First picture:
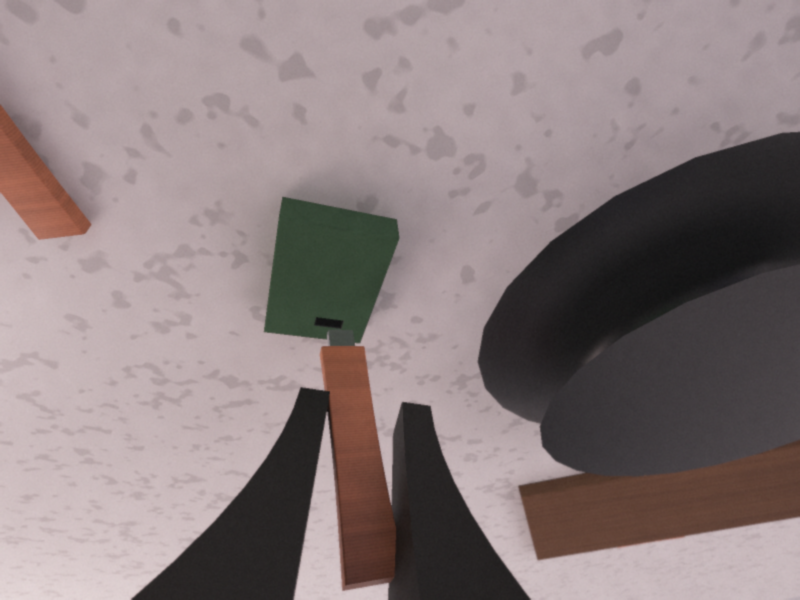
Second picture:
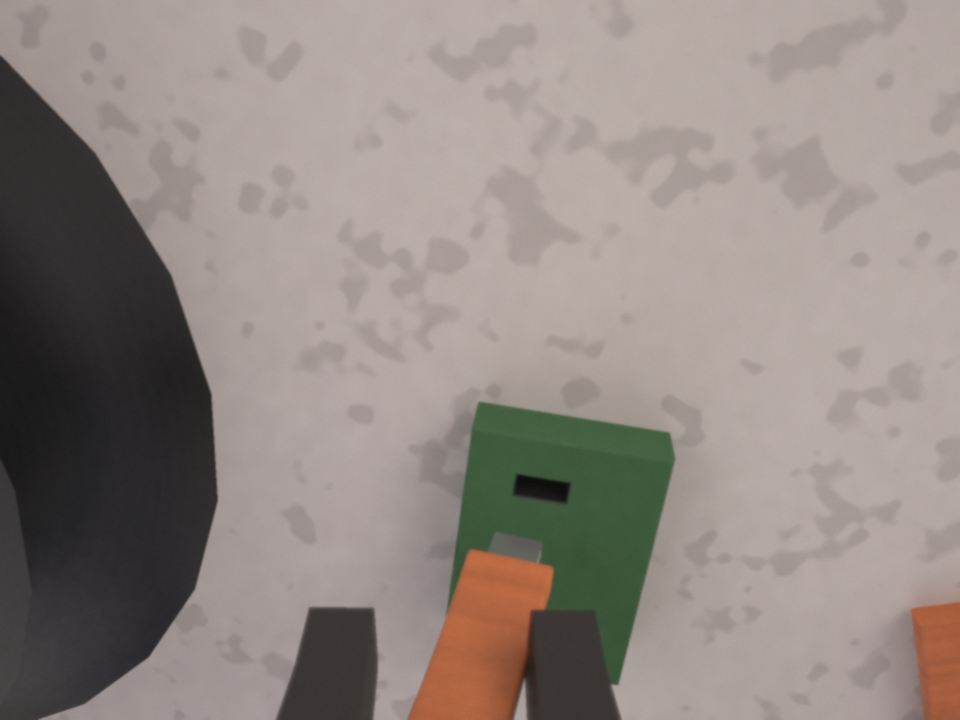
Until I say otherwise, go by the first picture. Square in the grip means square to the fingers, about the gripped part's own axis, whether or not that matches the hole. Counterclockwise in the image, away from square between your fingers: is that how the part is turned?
No
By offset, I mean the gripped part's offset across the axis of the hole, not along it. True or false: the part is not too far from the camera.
True
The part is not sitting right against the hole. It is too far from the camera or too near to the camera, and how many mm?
Too near to the camera, by 3.7 mm.
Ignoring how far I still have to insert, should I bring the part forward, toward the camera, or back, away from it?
I should bring it back.
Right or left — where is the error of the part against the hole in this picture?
Right
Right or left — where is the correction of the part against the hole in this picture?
Left
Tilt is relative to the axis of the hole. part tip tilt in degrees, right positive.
-7
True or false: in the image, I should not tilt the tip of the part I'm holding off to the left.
True
